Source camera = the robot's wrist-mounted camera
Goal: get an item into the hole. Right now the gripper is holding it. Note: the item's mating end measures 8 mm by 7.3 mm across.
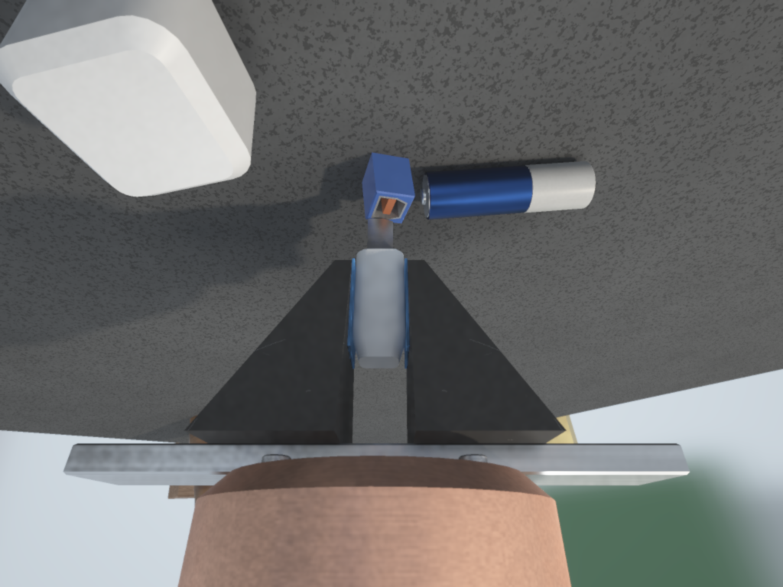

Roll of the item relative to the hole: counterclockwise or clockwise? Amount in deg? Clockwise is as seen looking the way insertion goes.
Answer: 17° counterclockwise

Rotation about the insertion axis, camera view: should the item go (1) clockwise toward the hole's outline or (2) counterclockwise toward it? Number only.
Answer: 1

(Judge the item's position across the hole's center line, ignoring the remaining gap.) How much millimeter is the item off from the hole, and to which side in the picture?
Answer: 3.2 mm to the left

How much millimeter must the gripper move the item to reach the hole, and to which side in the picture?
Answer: 3.2 mm to the right

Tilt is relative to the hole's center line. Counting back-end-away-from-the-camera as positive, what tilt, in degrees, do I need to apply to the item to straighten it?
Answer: 2 degrees

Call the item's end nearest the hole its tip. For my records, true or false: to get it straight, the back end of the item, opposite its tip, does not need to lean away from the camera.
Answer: False

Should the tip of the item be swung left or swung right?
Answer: It should be swung left.

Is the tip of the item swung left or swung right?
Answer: It's swung right.

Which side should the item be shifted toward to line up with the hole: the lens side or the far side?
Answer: the lens side

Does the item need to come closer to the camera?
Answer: Yes.

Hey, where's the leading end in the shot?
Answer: [380, 226]

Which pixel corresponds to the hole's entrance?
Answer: [389, 208]

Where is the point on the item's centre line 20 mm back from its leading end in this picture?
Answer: [380, 282]

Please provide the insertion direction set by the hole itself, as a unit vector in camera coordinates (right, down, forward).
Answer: [-0.10, -0.88, 0.47]

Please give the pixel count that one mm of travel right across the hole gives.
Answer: 3.5

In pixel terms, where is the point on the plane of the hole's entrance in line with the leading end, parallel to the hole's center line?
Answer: [380, 225]

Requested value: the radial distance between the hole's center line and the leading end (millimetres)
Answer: 7.6
